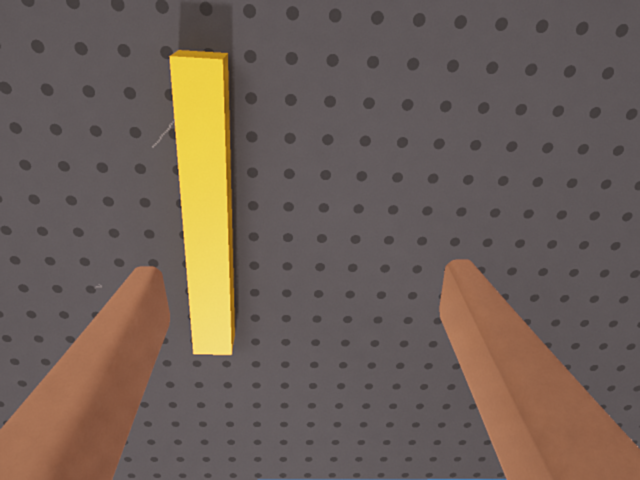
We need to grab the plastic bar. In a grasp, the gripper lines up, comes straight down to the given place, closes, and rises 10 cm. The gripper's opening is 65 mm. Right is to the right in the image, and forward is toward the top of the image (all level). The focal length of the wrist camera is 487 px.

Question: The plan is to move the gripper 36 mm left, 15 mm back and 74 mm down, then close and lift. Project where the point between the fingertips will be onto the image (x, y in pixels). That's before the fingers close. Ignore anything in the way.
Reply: (207, 212)

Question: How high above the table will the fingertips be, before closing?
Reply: 5 mm

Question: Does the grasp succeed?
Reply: Yes

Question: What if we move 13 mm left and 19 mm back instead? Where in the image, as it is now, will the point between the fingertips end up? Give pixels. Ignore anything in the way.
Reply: (256, 352)

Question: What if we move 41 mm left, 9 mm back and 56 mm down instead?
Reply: (183, 221)
